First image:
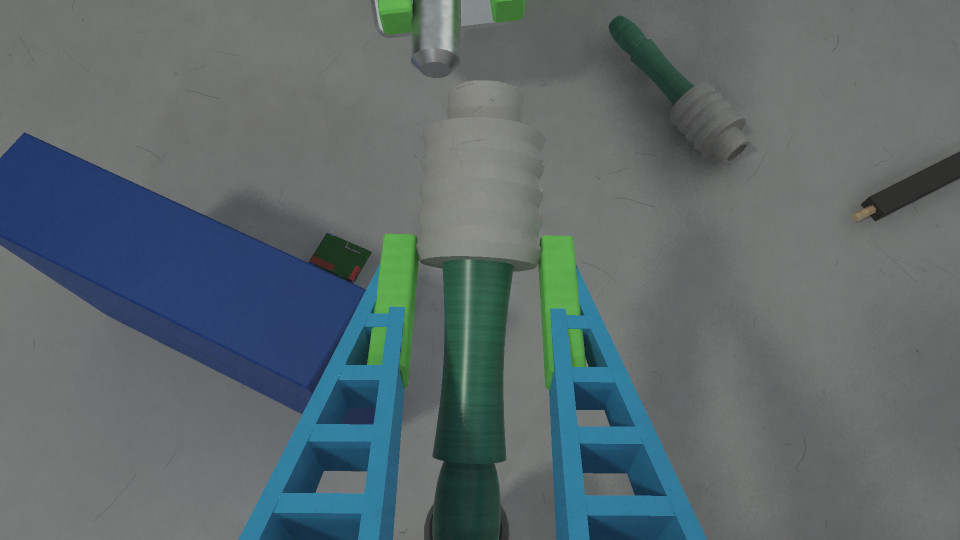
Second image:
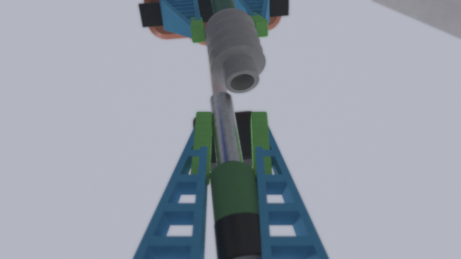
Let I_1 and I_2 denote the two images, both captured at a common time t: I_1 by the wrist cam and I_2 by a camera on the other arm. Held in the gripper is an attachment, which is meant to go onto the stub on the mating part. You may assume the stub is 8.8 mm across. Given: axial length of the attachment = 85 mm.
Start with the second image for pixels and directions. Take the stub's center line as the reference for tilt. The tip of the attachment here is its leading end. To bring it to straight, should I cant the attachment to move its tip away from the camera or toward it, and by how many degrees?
Tip toward the camera, 6°

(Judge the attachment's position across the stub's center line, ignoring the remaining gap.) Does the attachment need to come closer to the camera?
No.

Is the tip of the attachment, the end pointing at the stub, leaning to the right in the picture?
Yes

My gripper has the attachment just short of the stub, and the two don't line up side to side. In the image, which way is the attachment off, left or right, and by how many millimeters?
Right, 9.4 mm
